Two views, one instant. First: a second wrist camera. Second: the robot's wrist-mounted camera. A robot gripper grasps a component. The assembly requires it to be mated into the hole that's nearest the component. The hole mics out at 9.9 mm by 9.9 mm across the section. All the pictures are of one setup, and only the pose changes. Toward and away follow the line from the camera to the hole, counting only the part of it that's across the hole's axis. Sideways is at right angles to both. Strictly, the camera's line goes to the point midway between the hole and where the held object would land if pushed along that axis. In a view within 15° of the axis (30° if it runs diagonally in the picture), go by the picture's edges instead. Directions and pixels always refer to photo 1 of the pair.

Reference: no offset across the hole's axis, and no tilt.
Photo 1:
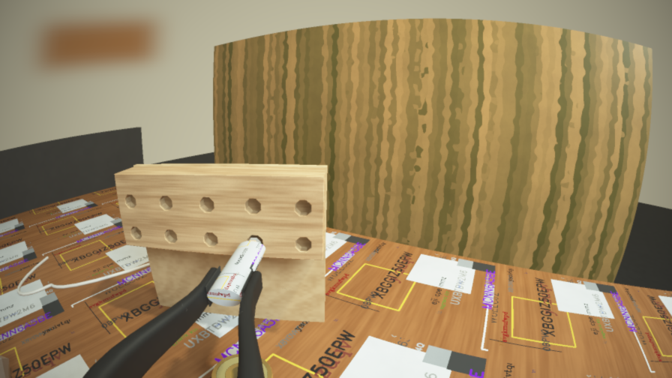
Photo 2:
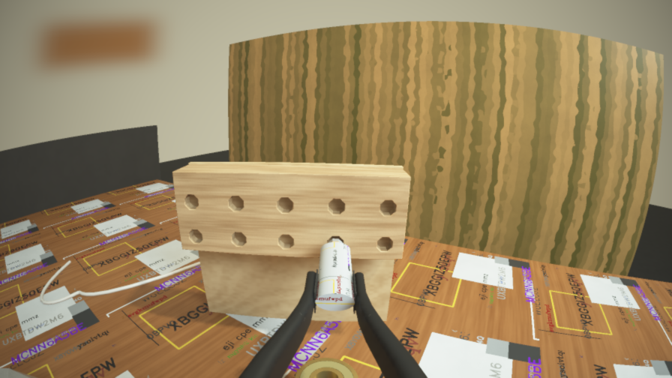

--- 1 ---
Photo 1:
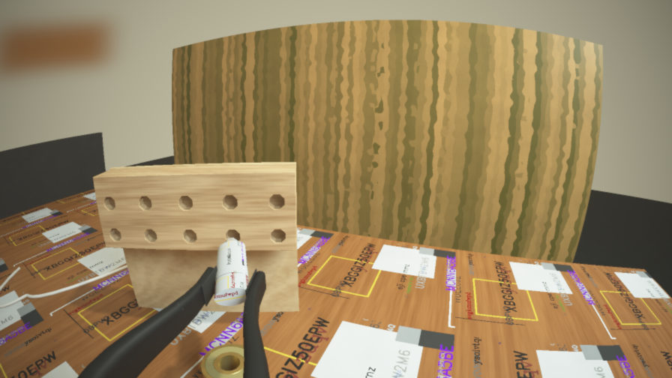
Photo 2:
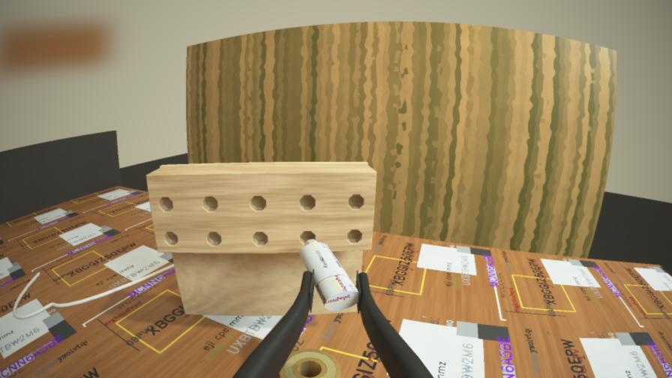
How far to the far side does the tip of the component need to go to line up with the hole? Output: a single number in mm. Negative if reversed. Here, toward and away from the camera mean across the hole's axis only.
+1
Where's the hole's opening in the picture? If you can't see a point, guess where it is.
[232, 236]
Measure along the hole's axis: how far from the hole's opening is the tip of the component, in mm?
13 mm

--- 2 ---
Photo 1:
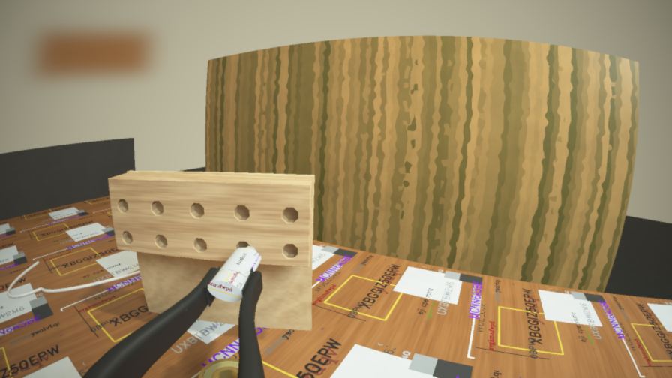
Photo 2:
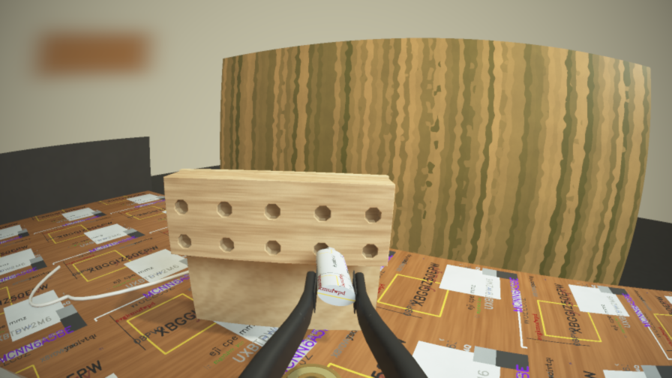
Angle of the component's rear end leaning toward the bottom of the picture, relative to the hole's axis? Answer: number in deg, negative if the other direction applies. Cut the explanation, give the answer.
-6
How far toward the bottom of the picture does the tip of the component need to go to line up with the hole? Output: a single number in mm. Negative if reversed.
-1
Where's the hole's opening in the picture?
[243, 248]
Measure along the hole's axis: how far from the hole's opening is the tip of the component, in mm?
3 mm

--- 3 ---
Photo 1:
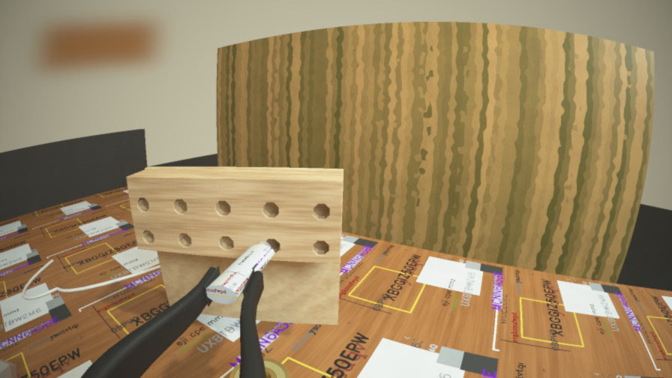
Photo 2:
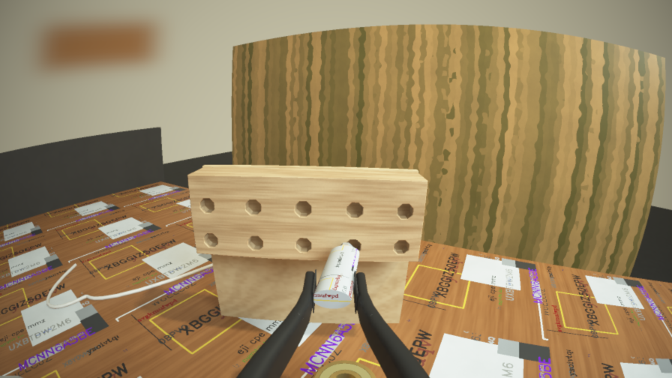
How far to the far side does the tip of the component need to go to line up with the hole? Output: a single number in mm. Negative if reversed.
-2
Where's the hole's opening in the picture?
[272, 246]
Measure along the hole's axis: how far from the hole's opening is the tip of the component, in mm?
2 mm

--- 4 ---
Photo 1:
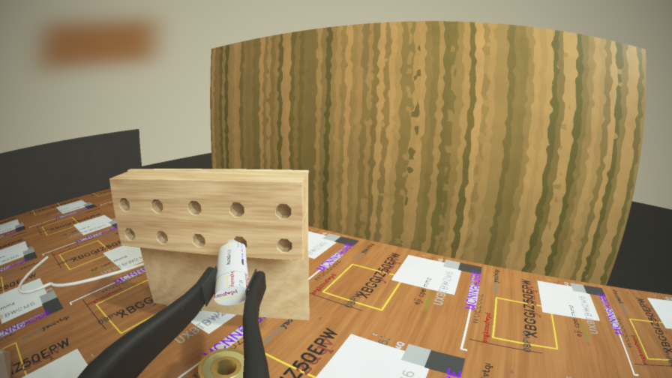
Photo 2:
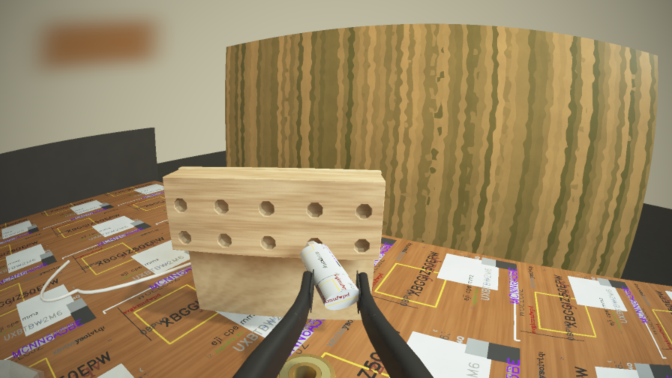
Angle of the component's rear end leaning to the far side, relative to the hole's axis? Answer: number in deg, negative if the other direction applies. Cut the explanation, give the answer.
-12
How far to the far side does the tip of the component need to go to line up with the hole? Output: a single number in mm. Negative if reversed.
+2
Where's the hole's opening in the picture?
[239, 243]
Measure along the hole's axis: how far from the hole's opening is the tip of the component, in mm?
12 mm
